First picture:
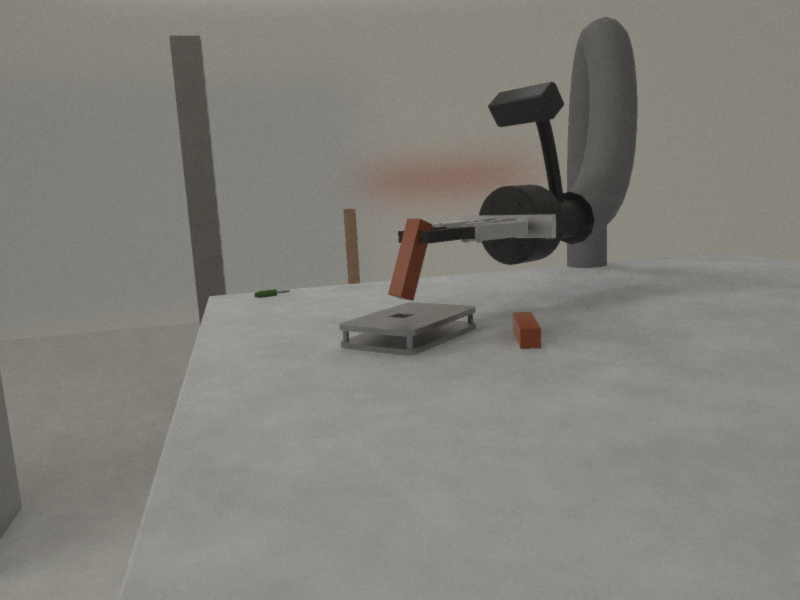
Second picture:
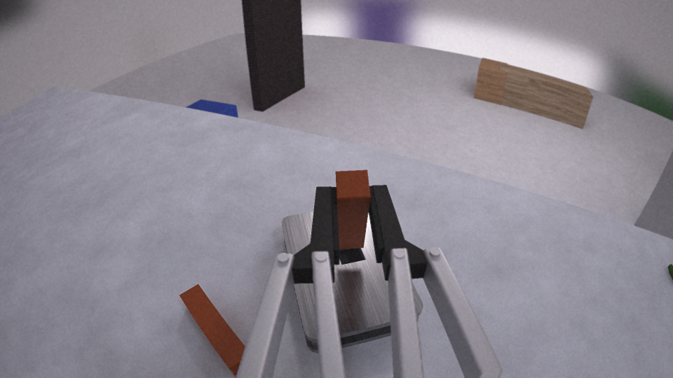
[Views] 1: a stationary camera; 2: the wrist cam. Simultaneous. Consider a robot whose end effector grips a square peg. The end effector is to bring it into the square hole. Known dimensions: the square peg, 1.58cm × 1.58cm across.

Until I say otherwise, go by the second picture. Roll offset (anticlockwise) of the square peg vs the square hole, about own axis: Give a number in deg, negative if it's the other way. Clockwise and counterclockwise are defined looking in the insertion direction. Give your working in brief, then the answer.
Across its tip, its midline runs from [339, 238] to [361, 237]
Matched to the square hole, that would run from [339, 240] to [361, 234]
So it's rolled about 13° clockwise
So: -13

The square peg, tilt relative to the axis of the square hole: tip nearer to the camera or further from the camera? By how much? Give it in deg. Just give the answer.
22° further

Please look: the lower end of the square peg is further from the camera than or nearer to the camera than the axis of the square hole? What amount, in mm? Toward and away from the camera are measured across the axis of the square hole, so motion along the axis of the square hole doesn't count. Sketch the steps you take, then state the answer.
The second picture: tip at [350, 237], square hole at [350, 253]
The first picture: tip at [400, 297], square hole at [401, 315]
Let g be the gap along the axis, d the offset away from the second picture's camera, and s the offset to the right in the second picture
s ≈ 0.0 mm
In the second picture it looks 10.3 mm out along the axis: 0.67 g + 0.74 d = 10.3
In the first picture it looks 15.0 mm out along the axis: 0.98 g - 0.11 d + 0.15 s = 15.0
Solving: g = 15.3 mm, d = 0.1 mm
So: 0.1 mm further
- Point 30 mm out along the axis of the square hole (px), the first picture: [399, 280]
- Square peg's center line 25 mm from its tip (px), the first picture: [407, 269]
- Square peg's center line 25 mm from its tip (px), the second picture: [351, 221]
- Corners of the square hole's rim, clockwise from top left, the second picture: [336, 247], [357, 242], [364, 259], [342, 264]
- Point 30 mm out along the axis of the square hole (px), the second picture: [351, 221]
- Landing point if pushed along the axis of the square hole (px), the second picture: [350, 253]
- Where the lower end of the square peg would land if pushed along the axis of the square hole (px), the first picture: [401, 315]

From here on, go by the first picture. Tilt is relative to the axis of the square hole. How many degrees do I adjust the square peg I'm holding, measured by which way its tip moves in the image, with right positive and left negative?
17°

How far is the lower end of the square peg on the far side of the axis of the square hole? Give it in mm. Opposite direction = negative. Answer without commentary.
-0.1
